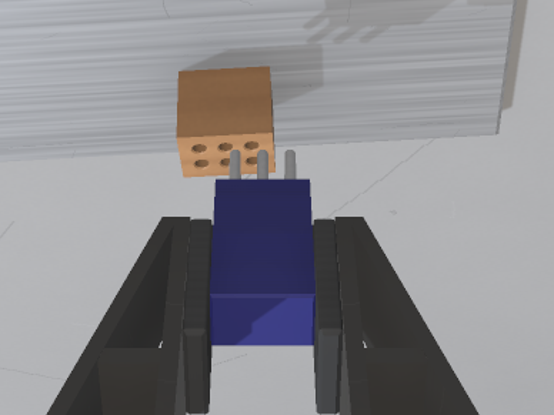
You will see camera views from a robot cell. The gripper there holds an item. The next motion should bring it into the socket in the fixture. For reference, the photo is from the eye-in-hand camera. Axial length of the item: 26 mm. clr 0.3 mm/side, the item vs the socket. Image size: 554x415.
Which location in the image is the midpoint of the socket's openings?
[226, 155]
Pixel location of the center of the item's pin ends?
[262, 164]
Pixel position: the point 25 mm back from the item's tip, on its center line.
[262, 312]
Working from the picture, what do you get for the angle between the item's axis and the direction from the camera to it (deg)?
40.1°
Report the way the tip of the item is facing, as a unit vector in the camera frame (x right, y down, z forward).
[0.00, -0.50, 0.87]
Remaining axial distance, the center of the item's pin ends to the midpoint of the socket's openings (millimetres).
5 mm
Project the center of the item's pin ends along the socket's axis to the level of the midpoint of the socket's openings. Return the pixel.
[261, 132]
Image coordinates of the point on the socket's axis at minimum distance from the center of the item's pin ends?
[227, 187]
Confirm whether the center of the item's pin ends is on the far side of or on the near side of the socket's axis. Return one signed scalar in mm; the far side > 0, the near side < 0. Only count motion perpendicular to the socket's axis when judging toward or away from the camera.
-5
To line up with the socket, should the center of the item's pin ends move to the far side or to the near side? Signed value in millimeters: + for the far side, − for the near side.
5
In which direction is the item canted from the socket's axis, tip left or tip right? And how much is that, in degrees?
Right, 1.4°
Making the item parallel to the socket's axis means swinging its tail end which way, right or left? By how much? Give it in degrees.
Right, 1.4°
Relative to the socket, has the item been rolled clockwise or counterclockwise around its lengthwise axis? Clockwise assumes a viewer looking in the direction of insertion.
Clockwise
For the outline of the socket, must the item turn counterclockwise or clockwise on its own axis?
Counterclockwise
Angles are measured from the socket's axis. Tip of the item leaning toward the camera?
No
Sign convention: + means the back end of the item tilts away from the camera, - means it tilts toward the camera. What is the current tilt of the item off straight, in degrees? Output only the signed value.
-15.1
